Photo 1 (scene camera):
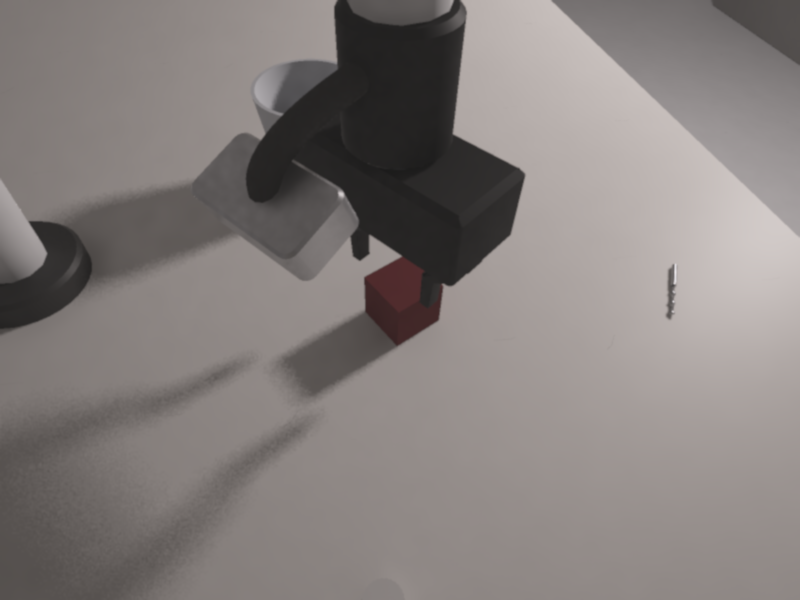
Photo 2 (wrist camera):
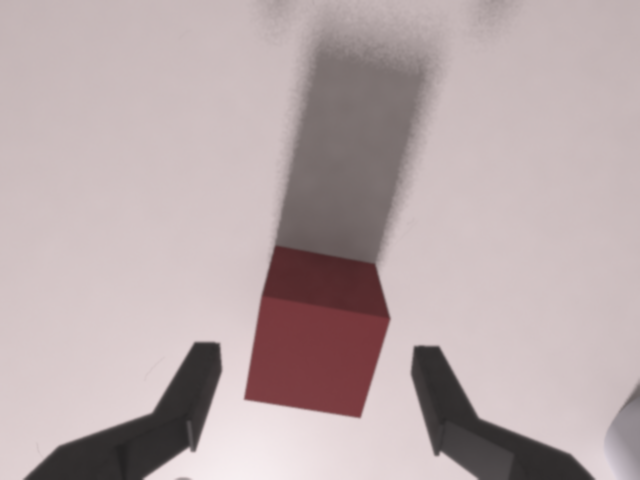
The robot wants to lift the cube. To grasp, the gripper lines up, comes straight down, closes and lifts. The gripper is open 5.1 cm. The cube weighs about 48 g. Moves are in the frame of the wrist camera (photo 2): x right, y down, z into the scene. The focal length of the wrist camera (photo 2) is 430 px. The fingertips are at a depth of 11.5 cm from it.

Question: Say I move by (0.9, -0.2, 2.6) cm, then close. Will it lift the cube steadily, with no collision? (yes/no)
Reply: no

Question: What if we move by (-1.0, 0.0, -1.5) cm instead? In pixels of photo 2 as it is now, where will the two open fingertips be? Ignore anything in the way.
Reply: (163, 373) and (380, 376)

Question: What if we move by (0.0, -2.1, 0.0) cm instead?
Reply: (221, 278) and (411, 281)
